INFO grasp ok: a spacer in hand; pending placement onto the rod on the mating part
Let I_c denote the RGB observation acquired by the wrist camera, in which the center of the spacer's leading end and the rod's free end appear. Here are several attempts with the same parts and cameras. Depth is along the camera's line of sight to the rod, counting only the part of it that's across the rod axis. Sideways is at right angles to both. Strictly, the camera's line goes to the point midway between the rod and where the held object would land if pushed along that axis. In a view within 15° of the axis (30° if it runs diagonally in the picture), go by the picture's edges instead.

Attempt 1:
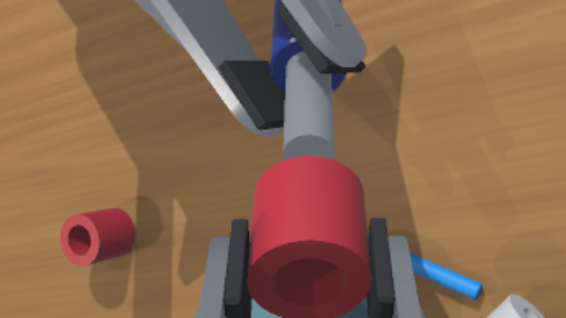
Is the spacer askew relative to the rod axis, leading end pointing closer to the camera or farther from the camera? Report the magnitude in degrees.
0 degrees
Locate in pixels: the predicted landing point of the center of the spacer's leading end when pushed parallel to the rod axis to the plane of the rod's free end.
(308, 154)
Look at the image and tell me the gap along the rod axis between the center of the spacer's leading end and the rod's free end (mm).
11

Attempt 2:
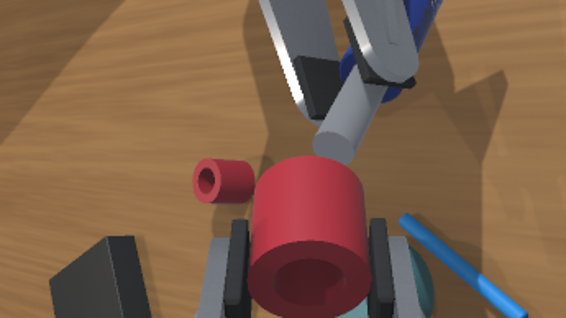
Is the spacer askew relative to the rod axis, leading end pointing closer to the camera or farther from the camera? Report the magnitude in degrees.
8 degrees farther
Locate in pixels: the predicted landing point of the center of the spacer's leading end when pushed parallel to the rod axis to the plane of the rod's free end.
(357, 102)
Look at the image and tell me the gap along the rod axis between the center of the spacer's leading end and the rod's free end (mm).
28

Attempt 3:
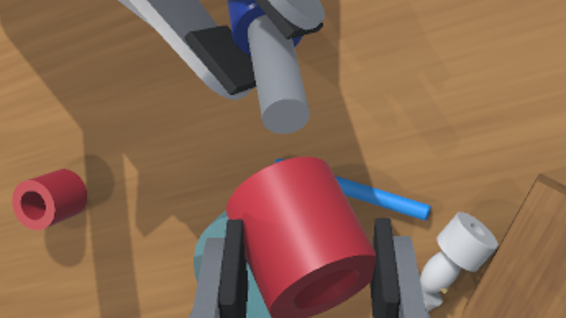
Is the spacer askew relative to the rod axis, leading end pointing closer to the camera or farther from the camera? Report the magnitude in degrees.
12 degrees closer
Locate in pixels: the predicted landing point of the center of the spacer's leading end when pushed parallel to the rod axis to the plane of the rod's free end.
(261, 92)
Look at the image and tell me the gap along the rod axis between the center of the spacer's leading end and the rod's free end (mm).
25

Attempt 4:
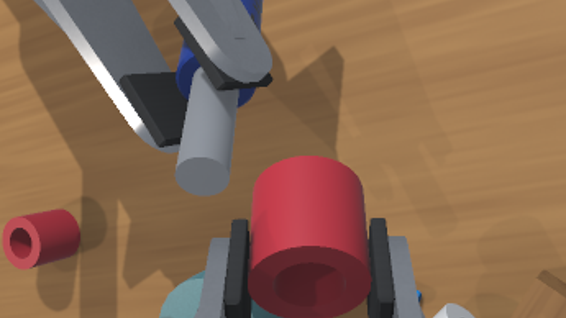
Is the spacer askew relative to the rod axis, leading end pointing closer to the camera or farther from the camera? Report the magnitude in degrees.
2 degrees closer
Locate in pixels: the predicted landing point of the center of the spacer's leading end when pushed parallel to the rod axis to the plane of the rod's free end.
(308, 175)
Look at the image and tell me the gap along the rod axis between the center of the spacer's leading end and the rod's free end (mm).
5

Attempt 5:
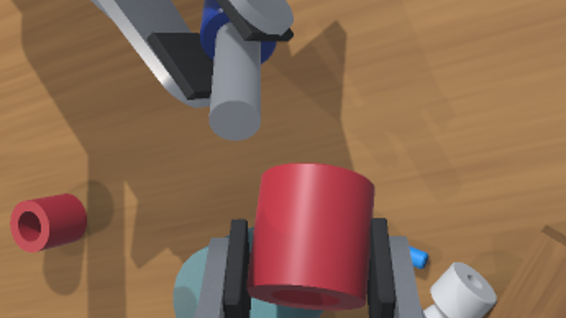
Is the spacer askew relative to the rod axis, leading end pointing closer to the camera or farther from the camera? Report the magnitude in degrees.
28 degrees closer
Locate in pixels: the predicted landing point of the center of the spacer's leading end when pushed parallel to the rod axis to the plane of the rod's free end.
(312, 112)
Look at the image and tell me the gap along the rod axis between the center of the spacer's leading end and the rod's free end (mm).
19

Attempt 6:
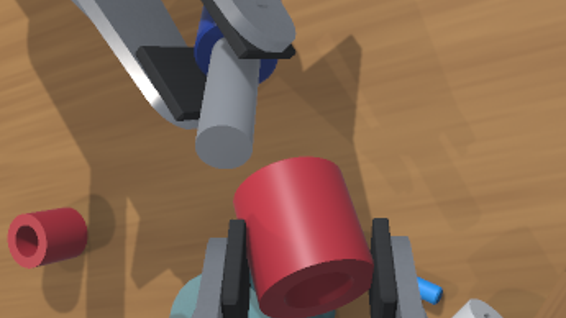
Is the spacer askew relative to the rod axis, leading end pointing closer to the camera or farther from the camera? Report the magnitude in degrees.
13 degrees closer
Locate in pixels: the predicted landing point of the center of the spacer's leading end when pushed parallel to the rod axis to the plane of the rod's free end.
(288, 175)
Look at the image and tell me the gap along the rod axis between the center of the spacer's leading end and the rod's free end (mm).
3

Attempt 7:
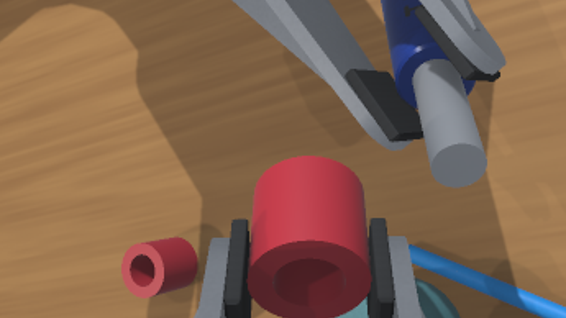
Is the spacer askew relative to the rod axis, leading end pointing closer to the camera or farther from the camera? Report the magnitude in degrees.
3 degrees closer
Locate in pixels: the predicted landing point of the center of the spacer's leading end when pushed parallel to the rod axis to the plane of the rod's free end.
(309, 193)
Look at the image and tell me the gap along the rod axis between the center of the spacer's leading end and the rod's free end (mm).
1

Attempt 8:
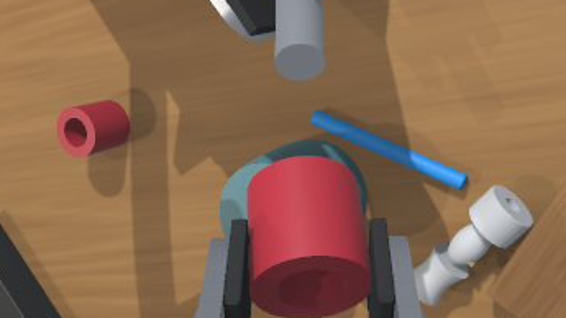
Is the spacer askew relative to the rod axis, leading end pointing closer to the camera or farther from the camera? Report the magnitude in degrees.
0 degrees
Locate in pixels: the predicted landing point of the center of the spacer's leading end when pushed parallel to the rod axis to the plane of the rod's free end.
(300, 82)
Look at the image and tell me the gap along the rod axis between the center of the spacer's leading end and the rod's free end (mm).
26
